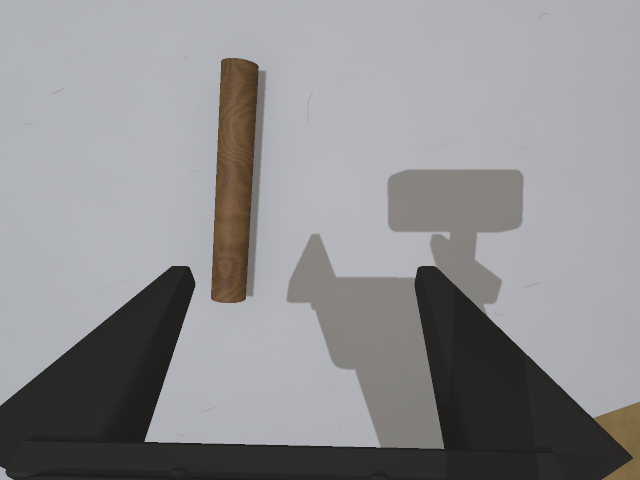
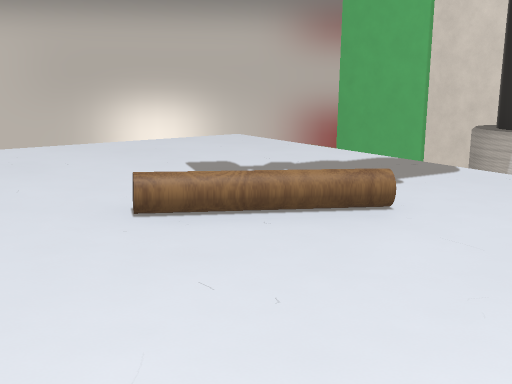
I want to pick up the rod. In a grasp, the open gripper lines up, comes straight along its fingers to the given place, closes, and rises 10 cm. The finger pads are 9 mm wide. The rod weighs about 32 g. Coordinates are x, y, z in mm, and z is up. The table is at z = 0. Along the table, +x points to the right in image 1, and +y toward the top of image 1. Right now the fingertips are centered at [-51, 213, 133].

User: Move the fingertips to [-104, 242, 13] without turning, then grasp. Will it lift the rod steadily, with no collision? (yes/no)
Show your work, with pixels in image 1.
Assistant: Open fingertips: [180, 187] and [287, 187]
Their height above the table: 13 mm
Way in: clear.
The fingers overlap it by 14 mm from their tips.
Width at the pads: 21 mm
Once gripped, the pads press on it about 5° from head-on.
Weight: about 32 g
Center of mass: [234, 185]
The pads can hold that.
Answer: yes
